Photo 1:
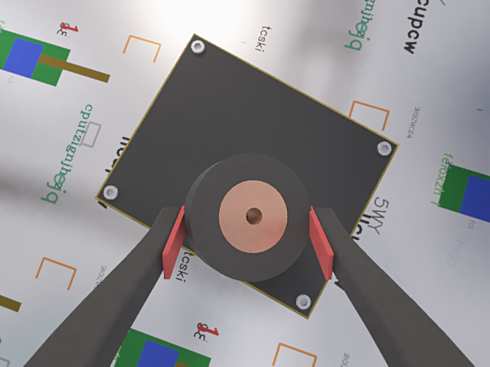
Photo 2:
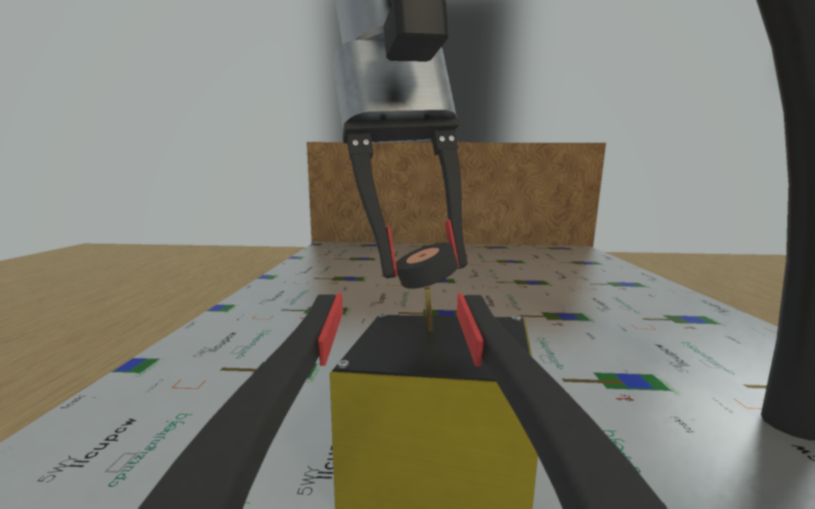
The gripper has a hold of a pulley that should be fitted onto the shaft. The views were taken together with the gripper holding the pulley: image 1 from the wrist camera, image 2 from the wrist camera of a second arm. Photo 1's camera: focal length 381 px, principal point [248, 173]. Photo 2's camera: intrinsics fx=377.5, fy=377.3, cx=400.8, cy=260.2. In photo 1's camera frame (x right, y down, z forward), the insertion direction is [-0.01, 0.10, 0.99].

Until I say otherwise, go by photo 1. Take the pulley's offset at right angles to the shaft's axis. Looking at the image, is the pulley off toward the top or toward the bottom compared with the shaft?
It's off toward the bottom of the image.
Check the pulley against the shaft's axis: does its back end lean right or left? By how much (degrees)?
Right, 18 degrees
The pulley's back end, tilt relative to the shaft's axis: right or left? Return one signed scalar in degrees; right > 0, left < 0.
18
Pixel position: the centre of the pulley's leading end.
[240, 215]
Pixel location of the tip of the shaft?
[249, 209]
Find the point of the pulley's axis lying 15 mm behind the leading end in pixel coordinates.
[253, 216]
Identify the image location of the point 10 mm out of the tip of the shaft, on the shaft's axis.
[249, 209]
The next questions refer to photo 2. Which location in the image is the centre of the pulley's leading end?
[429, 274]
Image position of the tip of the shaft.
[427, 288]
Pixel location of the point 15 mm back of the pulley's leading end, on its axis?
[422, 256]
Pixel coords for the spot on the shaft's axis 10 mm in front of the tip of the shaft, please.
[426, 275]
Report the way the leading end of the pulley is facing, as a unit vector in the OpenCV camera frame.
[0.36, 0.89, 0.27]
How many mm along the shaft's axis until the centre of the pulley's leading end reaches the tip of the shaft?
9.4 mm
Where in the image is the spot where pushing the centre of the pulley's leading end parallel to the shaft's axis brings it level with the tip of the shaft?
[430, 286]
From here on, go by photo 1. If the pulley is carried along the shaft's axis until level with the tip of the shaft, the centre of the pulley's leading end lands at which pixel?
[240, 215]
